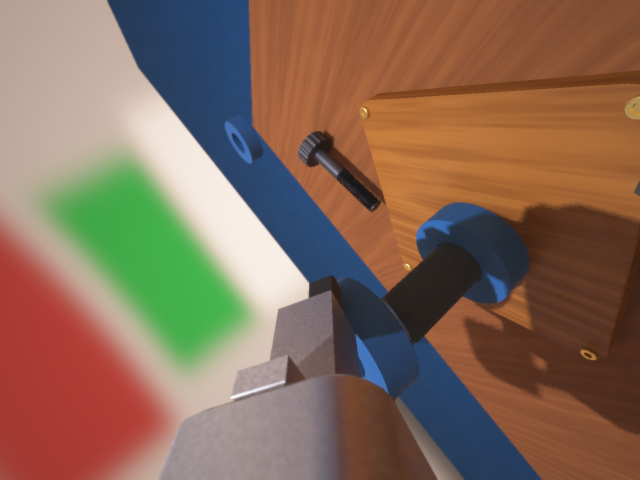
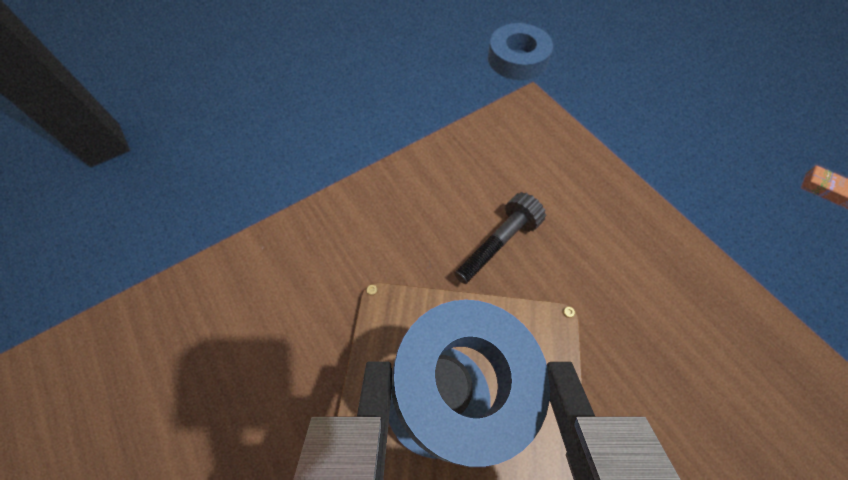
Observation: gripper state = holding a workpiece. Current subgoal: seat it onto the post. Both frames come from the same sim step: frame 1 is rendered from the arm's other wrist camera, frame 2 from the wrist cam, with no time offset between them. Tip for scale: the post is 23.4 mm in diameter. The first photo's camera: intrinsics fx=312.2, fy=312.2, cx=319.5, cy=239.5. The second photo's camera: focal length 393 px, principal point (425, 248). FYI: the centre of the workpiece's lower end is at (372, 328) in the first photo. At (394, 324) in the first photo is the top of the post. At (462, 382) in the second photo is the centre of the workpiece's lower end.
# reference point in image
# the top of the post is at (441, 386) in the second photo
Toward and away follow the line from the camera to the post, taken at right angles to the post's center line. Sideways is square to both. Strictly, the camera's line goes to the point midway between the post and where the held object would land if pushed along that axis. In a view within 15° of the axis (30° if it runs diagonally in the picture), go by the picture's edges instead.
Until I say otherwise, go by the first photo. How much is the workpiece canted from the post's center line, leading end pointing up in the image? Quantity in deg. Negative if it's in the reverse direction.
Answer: -5
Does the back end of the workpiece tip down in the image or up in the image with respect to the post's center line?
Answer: Up
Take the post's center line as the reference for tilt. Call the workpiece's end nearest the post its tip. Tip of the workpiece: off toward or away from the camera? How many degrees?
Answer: Away, 6°
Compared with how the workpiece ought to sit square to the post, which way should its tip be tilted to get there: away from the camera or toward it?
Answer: Toward it
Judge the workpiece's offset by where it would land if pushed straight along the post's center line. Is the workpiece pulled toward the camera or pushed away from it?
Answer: pulled
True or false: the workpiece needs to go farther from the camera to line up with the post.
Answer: True
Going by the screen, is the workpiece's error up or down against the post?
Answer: The error is up on the screen.
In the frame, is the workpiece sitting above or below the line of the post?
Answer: Above
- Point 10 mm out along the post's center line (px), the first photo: (377, 340)
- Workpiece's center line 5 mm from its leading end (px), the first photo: (363, 335)
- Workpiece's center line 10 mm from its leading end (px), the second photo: (470, 378)
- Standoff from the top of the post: 9.7 mm
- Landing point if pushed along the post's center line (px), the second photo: (460, 386)
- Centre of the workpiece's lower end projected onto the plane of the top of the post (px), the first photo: (388, 313)
